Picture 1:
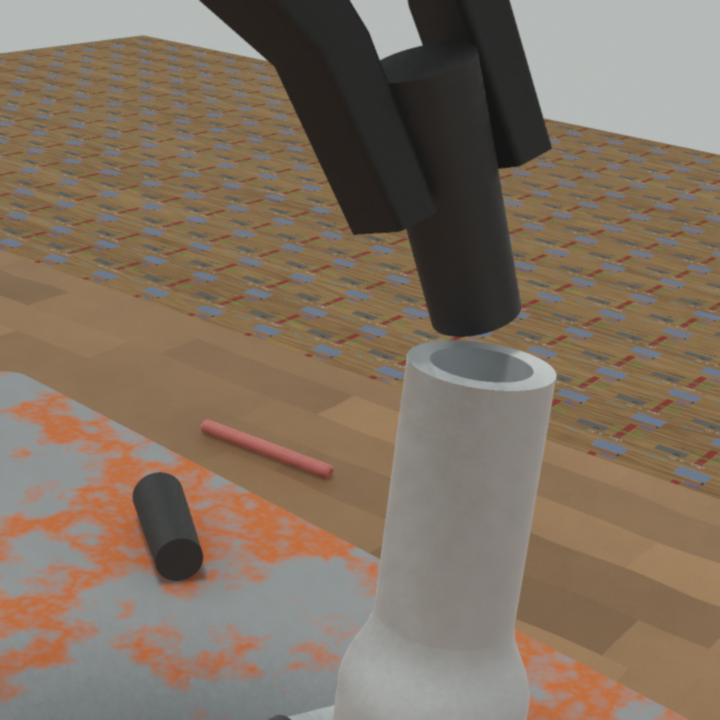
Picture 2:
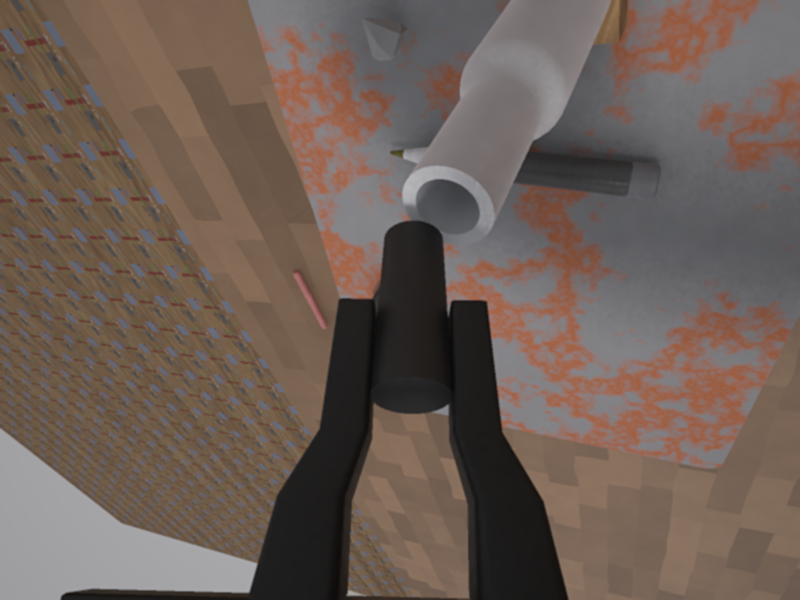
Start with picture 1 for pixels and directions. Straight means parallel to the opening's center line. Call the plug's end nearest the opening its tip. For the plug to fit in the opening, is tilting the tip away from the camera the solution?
No

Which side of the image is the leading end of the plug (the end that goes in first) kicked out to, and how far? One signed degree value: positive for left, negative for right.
-18°

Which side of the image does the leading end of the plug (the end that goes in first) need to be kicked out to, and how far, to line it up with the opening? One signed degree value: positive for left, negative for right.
18°

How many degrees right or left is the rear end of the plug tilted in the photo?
18° left.

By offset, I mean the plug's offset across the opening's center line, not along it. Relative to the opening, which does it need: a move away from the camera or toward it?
toward

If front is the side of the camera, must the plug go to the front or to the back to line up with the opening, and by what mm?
To the front, 10.8 mm.

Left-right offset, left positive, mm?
1.9 mm
